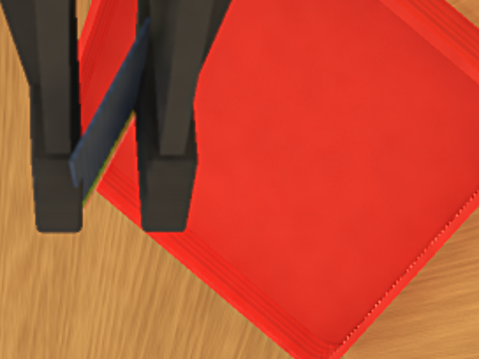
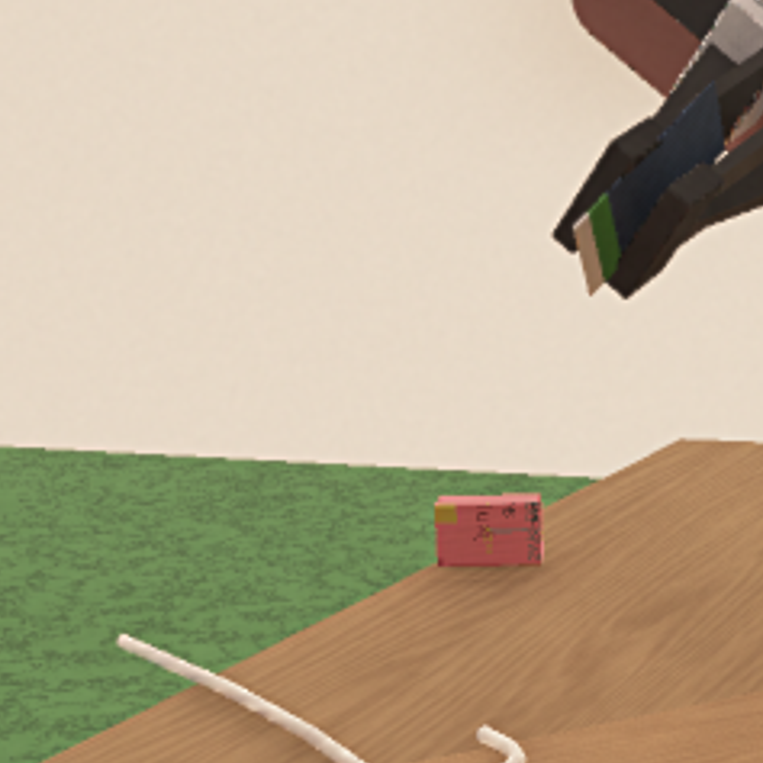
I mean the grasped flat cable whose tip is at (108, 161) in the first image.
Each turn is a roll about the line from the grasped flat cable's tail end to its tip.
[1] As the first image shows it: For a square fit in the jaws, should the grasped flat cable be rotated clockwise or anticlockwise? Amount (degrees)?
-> 29.8° anticlockwise
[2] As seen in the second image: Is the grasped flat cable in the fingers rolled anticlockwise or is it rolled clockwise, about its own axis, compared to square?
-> Anticlockwise
